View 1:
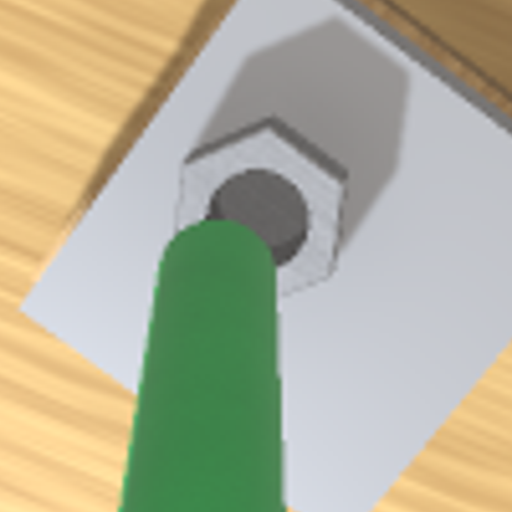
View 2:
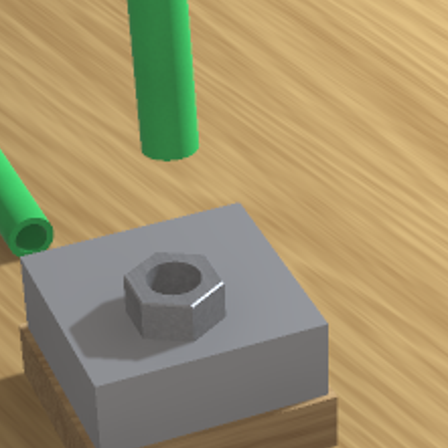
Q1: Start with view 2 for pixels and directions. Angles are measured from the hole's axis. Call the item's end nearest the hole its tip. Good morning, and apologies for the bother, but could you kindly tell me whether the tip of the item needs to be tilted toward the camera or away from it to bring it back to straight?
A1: Away
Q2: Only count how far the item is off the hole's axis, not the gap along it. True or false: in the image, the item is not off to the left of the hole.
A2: True
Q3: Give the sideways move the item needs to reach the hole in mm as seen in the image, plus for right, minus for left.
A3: -1 mm
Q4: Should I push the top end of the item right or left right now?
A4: Right
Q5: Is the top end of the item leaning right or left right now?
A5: Left
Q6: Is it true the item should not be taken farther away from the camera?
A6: No
